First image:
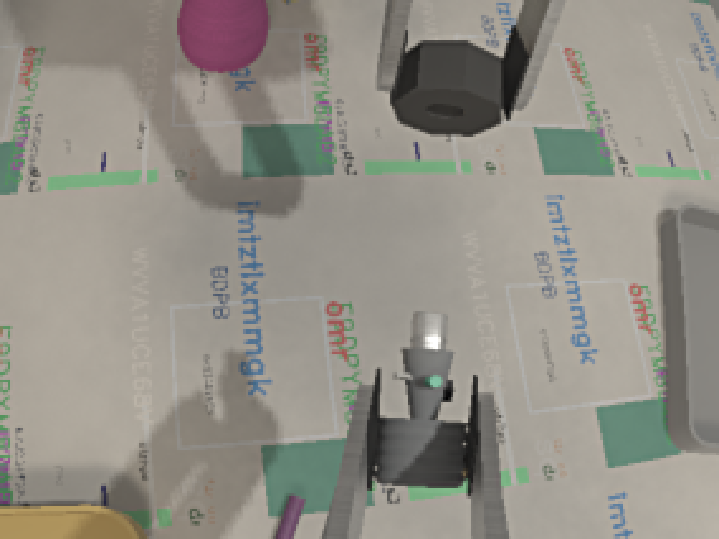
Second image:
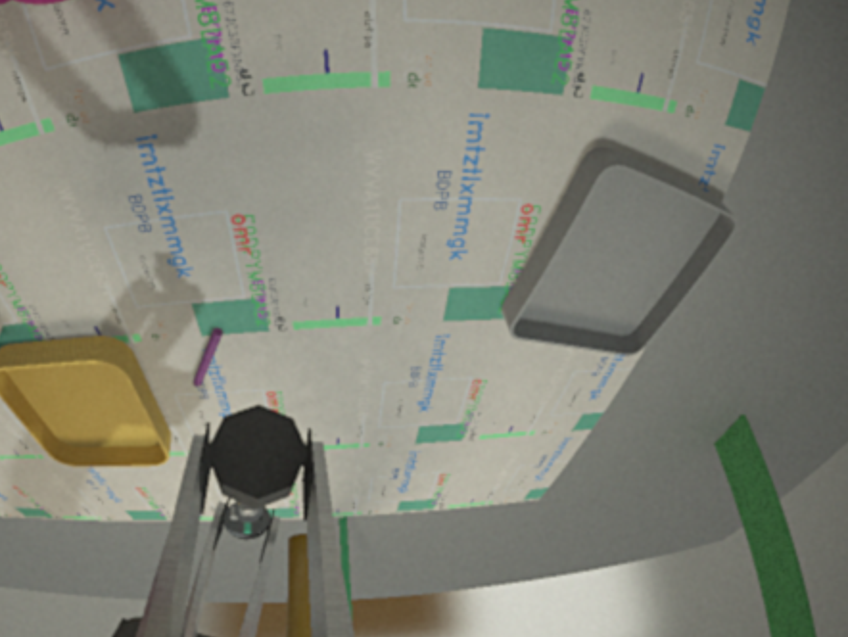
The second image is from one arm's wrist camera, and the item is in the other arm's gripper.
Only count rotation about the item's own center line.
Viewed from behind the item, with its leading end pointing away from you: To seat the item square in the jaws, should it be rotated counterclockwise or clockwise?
Counterclockwise
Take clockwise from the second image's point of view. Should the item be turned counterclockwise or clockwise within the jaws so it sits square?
Clockwise
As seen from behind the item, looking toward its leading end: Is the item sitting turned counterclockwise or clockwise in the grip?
Clockwise
